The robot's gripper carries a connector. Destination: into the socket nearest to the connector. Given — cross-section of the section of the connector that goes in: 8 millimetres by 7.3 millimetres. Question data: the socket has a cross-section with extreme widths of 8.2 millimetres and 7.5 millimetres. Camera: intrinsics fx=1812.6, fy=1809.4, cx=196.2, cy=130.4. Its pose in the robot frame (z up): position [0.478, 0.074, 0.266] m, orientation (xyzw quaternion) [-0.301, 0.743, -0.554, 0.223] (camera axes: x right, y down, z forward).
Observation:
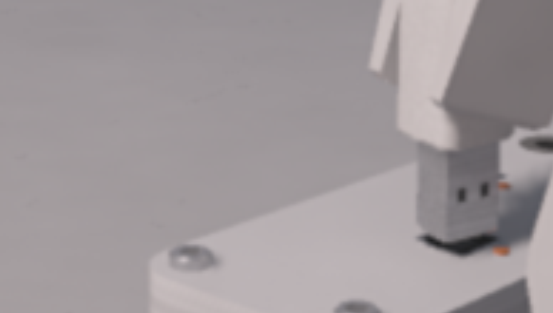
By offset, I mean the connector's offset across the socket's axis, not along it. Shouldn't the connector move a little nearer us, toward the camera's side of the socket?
No
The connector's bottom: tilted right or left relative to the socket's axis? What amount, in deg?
1° right
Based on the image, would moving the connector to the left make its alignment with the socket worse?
Yes
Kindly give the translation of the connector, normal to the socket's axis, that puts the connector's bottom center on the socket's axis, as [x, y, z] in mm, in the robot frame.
[1.6, -3.5, 0.0]
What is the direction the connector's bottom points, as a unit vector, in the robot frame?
[0.00, -0.02, -1.00]
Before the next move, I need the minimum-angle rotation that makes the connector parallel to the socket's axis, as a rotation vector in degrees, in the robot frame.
[1, 0, 0]
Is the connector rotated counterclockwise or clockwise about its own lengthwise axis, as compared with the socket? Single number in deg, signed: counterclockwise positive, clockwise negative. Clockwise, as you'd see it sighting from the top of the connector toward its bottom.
-15
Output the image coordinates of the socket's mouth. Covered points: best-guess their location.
[458, 239]
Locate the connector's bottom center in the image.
[452, 228]
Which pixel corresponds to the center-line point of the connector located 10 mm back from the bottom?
[455, 150]
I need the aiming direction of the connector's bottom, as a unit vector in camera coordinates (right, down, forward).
[0.02, 0.95, 0.30]
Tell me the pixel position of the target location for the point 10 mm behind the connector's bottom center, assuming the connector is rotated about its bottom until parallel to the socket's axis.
[456, 150]
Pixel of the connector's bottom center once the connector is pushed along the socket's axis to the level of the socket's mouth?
[451, 250]
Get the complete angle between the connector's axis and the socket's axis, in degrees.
1
